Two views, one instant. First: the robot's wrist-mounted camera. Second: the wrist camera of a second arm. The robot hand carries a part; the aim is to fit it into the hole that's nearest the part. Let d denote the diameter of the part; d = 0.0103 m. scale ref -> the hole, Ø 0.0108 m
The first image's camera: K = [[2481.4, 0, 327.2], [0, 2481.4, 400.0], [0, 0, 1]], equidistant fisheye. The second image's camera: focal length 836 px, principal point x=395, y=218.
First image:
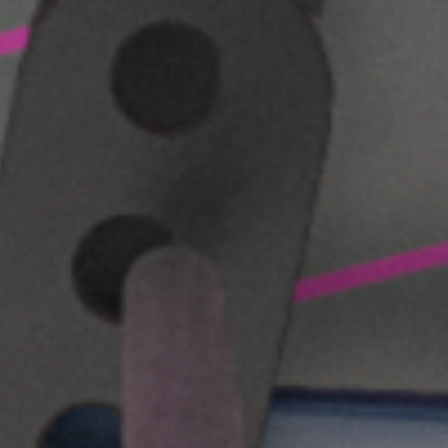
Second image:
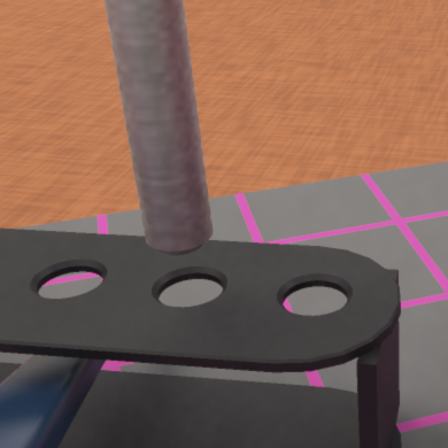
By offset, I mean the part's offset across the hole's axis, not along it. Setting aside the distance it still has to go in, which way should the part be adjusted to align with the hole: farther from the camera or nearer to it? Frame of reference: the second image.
Farther
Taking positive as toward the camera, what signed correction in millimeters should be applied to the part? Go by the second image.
-5 mm
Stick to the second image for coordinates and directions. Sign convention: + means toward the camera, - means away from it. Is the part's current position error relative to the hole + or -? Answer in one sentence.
The error is +.
